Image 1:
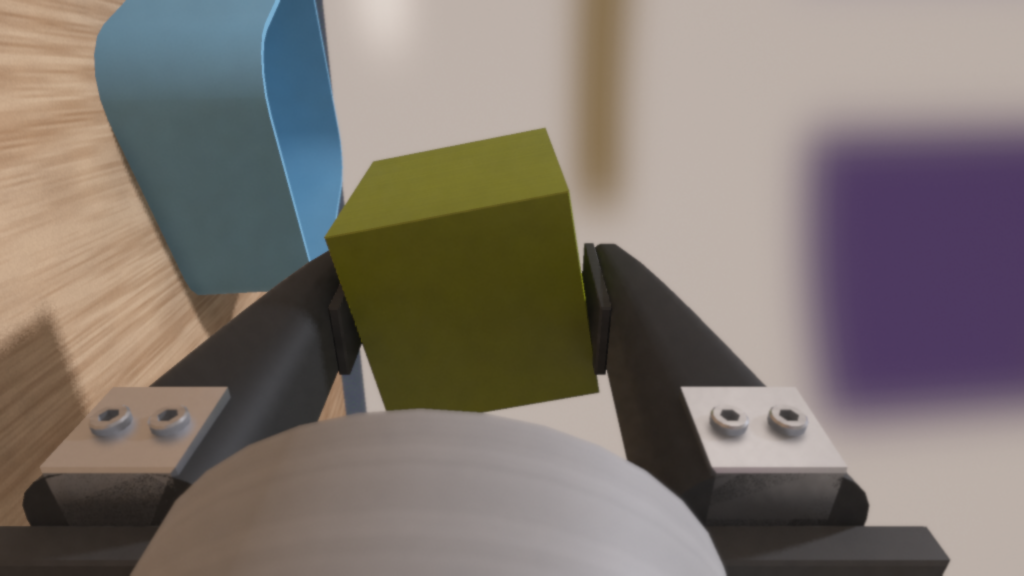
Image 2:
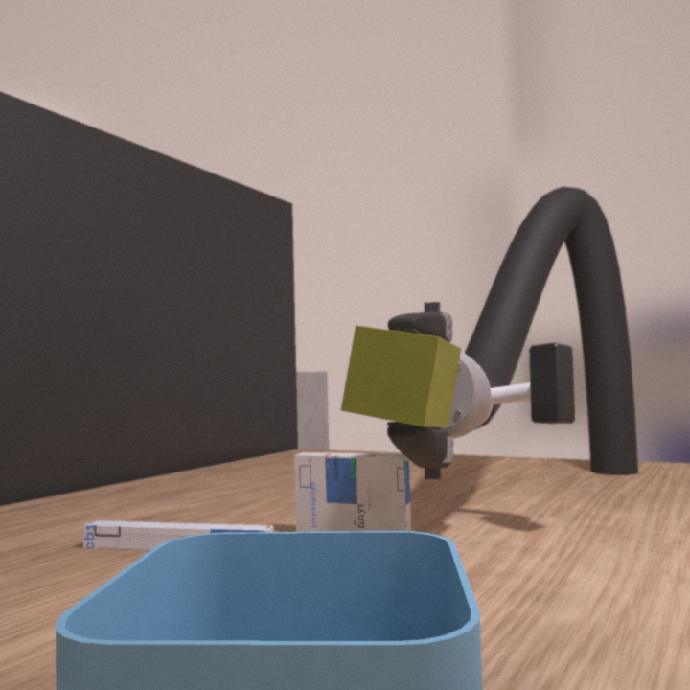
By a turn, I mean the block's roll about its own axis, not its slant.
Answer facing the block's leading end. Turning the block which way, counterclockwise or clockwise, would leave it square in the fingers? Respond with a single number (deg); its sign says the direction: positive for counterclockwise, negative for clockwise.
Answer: +11
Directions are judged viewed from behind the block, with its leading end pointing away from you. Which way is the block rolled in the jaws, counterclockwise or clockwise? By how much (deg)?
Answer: Counterclockwise, 11°
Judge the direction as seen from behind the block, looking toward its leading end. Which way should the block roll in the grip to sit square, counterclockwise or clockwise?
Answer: Clockwise
